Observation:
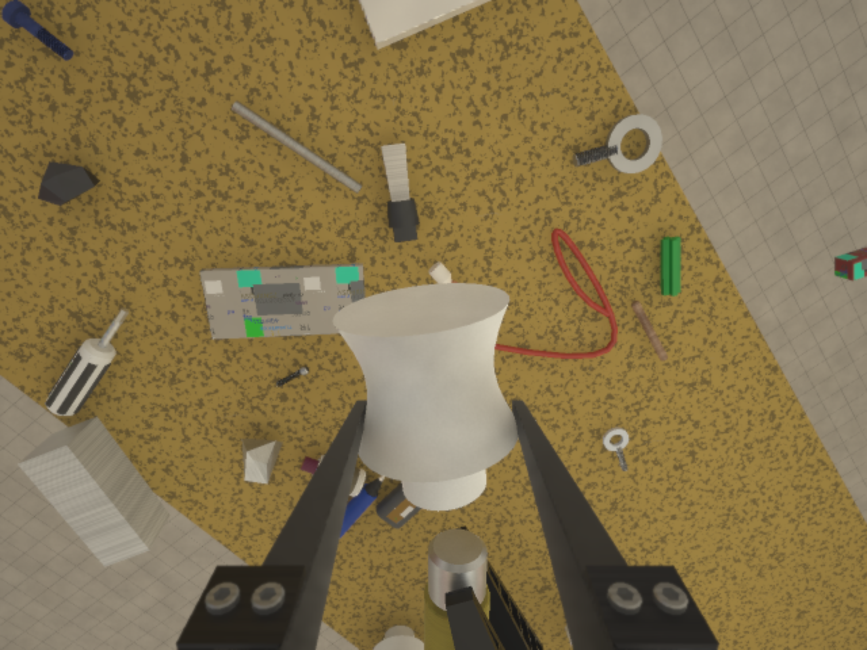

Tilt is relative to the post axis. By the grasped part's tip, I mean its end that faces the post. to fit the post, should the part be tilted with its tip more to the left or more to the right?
left
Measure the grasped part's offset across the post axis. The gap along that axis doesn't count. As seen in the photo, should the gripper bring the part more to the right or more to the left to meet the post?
It should bring it more to the right.
